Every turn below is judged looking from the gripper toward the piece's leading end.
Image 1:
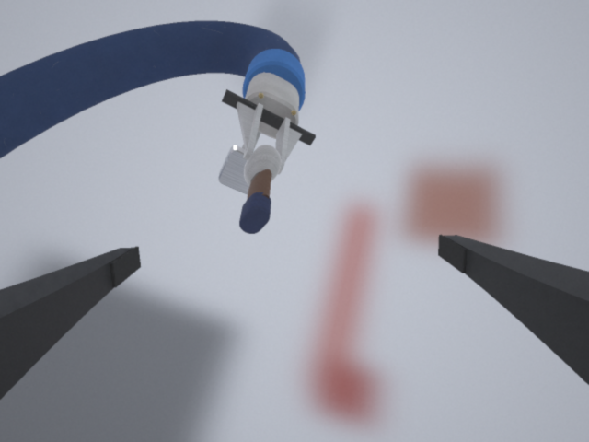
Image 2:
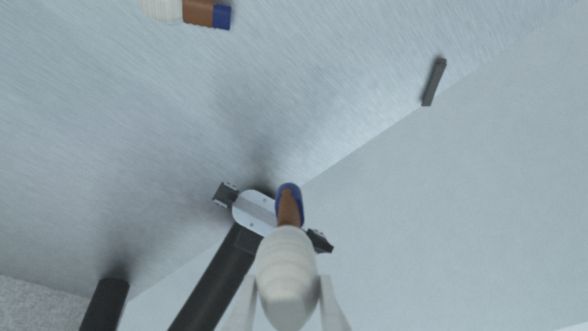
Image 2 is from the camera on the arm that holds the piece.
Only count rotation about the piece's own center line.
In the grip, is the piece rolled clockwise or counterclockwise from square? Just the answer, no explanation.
counterclockwise
